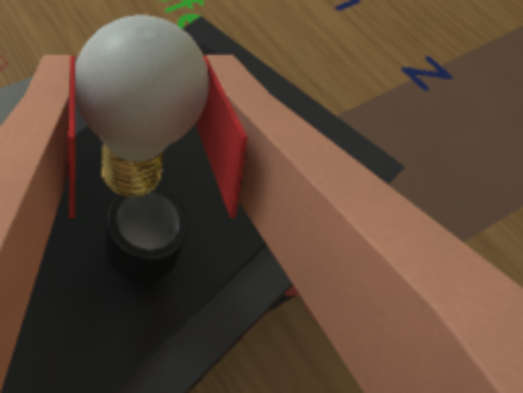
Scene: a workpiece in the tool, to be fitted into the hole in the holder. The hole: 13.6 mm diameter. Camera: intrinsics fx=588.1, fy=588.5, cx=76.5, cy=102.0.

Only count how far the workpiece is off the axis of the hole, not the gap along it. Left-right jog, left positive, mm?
-5.2 mm
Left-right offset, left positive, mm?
5.2 mm
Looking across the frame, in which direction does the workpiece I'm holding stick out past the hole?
To the left.
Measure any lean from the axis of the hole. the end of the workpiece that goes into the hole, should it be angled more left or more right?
left
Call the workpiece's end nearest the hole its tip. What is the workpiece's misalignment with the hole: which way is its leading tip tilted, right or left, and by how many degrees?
Right, 2 degrees
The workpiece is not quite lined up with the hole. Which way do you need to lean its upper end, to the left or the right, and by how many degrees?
To the right, 2°
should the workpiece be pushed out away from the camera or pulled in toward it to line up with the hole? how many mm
pulled in toward the camera, 2.2 mm
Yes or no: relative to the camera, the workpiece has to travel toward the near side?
Yes
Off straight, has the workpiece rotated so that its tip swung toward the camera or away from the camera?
Toward the camera
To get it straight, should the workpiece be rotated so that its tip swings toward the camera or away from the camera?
Away from the camera
